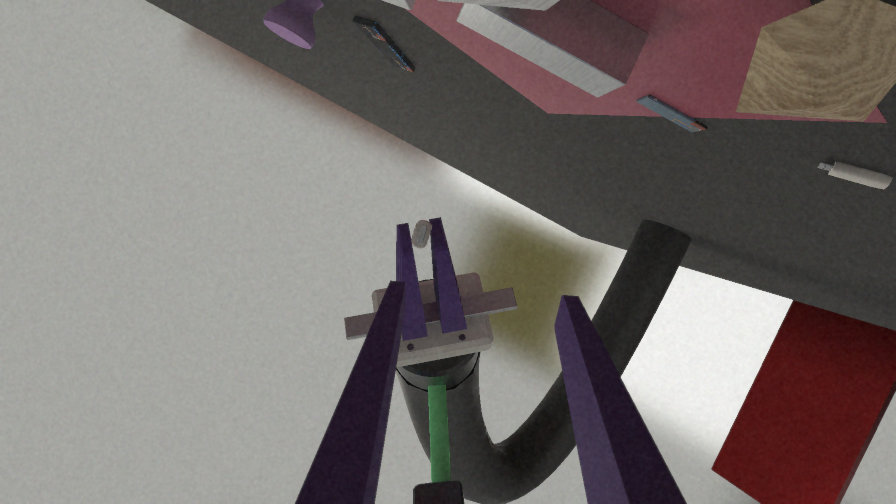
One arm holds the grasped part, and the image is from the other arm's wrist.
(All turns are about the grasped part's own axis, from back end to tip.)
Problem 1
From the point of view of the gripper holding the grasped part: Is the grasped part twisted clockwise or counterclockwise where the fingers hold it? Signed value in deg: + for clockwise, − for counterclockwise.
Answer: -26
